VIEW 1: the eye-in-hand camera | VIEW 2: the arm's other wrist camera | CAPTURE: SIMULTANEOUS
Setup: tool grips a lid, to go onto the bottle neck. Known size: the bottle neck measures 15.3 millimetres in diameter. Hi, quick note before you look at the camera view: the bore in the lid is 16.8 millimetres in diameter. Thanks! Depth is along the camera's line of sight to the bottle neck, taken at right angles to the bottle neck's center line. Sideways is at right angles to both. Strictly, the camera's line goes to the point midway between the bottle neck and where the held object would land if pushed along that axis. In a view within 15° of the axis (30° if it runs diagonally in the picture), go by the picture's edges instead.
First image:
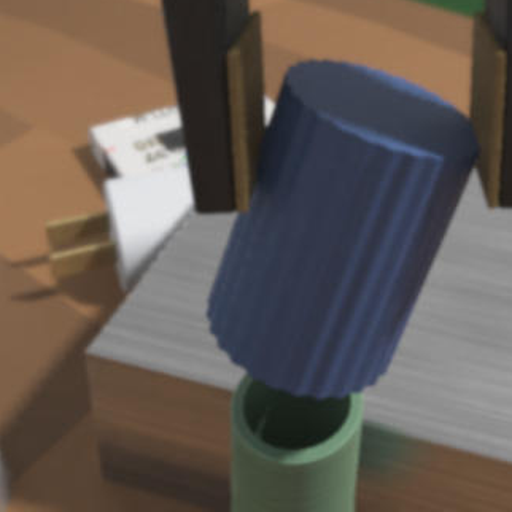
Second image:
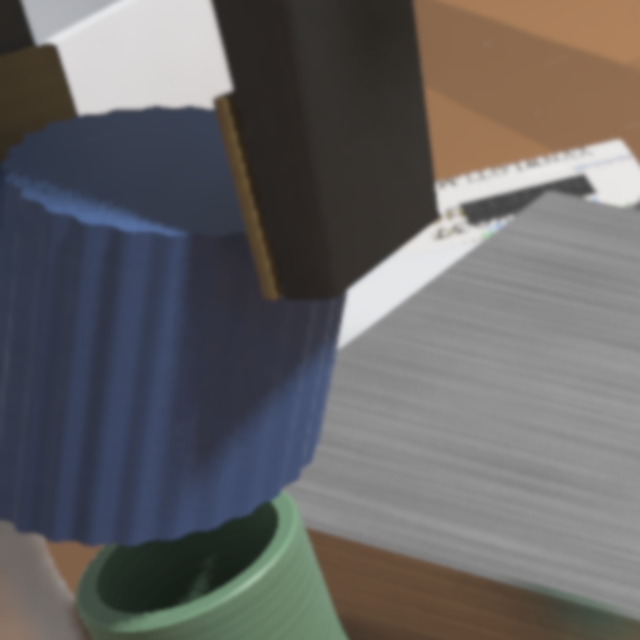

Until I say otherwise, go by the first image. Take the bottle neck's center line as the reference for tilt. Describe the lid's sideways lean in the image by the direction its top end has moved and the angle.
Right, 16°
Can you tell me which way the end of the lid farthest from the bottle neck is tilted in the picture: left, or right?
Right
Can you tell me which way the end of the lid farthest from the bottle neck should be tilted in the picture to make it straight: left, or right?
Left
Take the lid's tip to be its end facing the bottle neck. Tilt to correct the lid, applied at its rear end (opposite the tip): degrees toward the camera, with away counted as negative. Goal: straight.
9°
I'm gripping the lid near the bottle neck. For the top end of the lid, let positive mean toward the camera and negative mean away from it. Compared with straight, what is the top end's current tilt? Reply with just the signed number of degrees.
-9
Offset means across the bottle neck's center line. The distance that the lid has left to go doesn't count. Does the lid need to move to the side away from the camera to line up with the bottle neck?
No
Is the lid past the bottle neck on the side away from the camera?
Yes
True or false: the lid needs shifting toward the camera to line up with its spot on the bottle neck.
True
